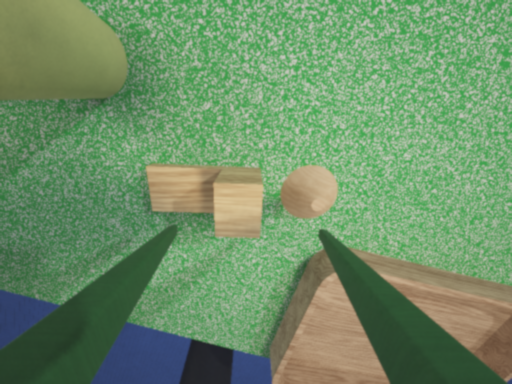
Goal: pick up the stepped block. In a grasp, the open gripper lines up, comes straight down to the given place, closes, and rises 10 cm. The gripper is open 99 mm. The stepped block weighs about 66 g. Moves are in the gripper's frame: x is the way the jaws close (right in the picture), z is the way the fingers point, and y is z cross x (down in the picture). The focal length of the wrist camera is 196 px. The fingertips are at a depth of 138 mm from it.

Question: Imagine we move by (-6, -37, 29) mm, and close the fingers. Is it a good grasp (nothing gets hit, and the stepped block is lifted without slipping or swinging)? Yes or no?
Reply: No

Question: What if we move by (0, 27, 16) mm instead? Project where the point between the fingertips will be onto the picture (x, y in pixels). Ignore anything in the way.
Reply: (248, 249)

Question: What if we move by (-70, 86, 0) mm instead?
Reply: (162, 317)

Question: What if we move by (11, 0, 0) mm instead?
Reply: (263, 231)

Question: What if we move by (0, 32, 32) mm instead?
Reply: (248, 243)

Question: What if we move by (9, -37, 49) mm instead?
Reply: (260, 164)

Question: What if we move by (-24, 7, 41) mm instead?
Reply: (223, 213)
